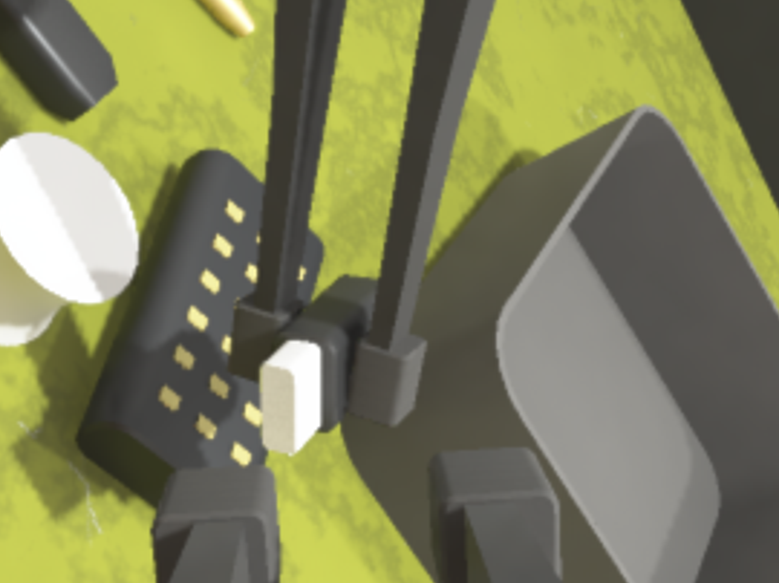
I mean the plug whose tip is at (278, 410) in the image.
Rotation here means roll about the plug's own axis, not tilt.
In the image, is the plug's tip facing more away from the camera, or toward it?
toward
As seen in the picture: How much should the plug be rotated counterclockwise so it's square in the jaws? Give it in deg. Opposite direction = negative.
-9
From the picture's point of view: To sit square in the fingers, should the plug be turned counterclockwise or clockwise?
clockwise
